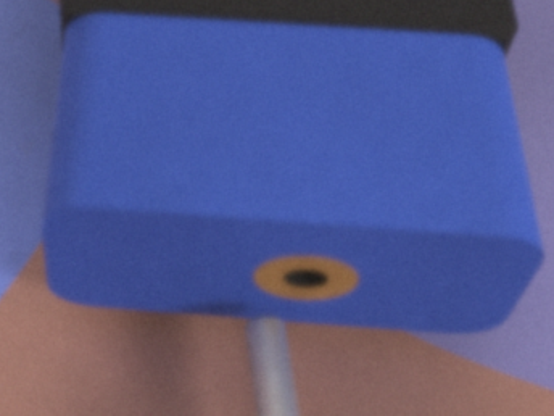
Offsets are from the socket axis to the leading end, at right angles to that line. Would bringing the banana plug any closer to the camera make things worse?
No
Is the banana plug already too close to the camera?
No
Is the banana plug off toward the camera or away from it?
away
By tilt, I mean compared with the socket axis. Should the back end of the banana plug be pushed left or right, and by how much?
Left, 8°
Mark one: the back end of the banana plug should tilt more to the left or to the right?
left
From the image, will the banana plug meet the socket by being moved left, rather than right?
No
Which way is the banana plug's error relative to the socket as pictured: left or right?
Left
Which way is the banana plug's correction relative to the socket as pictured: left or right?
Right
